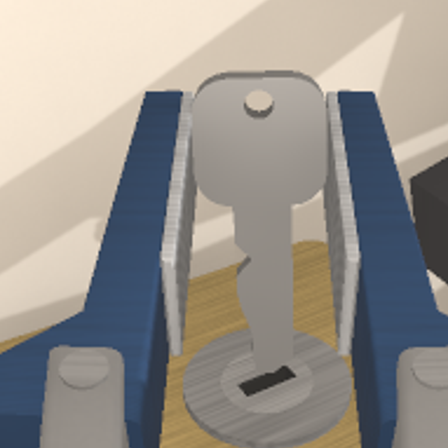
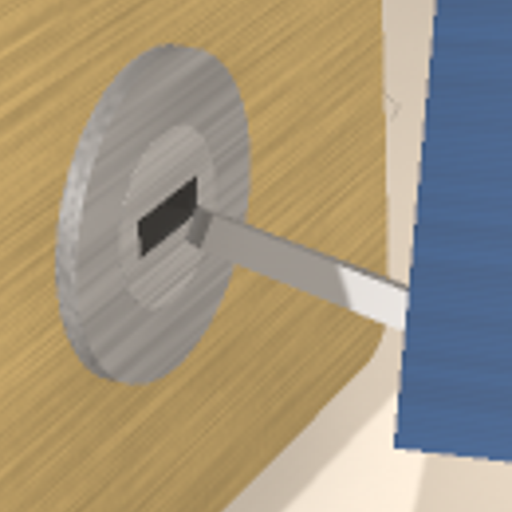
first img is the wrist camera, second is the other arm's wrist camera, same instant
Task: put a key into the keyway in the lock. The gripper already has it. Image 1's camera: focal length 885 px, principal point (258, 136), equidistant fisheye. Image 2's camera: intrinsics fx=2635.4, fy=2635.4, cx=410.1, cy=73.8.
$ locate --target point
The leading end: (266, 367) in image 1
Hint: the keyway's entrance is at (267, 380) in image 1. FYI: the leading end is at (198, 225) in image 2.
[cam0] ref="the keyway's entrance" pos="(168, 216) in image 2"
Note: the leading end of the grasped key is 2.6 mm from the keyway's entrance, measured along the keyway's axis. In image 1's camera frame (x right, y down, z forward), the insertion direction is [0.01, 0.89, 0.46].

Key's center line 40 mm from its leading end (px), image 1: (259, 119)
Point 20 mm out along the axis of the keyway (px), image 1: (266, 278)
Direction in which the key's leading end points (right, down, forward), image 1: [0.03, 0.95, 0.32]
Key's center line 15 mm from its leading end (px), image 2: (365, 291)
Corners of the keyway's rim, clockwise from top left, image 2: (137, 221), (196, 174), (198, 212), (139, 259)
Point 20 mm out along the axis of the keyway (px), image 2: (401, 263)
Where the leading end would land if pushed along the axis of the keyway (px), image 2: (168, 219)
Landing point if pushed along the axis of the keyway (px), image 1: (266, 379)
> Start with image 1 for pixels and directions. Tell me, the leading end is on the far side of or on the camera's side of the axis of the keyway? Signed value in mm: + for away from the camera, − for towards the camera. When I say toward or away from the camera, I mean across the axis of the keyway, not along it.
0
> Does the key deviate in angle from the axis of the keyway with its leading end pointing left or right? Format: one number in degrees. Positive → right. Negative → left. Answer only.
1.0
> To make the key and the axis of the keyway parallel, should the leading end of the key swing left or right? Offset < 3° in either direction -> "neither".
neither
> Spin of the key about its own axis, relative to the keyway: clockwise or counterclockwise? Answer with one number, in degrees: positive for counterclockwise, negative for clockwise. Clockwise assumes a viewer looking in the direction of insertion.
-30.6
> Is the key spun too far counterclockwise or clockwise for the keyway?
Clockwise
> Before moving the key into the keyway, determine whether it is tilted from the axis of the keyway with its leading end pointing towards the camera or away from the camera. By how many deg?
Towards, 9.1°
